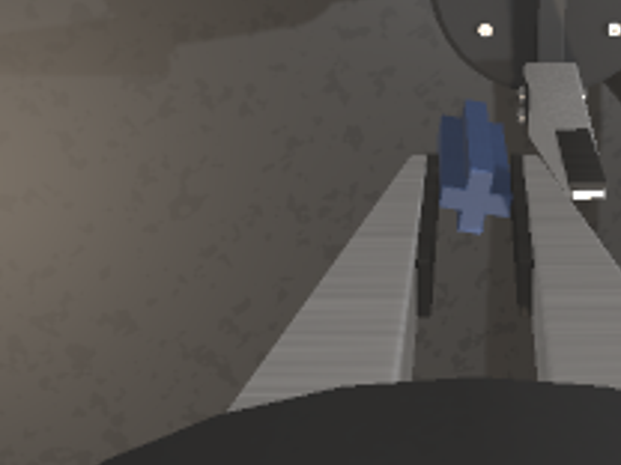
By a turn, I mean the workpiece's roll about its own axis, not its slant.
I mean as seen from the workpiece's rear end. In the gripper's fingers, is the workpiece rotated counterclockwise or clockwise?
Clockwise
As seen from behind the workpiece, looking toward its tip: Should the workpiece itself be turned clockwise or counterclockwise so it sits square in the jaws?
Counterclockwise
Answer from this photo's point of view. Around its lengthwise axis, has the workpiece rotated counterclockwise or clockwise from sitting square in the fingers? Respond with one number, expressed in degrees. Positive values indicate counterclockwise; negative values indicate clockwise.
-11
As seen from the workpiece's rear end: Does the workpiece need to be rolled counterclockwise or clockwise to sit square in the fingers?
Counterclockwise
